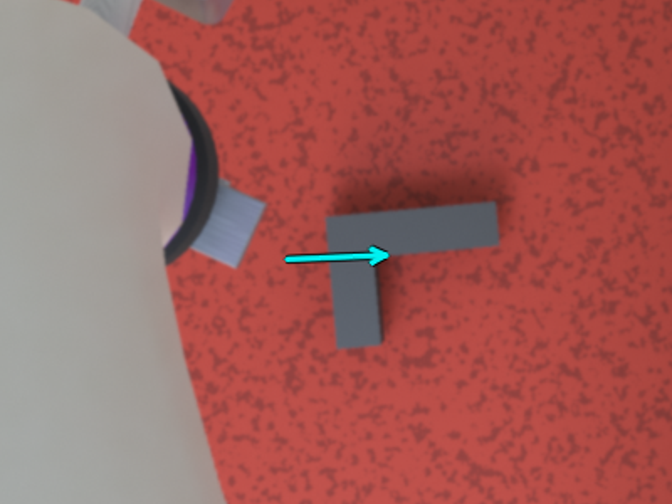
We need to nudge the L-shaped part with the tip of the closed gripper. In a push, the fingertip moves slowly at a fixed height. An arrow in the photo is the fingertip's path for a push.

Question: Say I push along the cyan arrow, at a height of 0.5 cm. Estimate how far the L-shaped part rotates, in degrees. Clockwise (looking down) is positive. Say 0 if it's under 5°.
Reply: 0
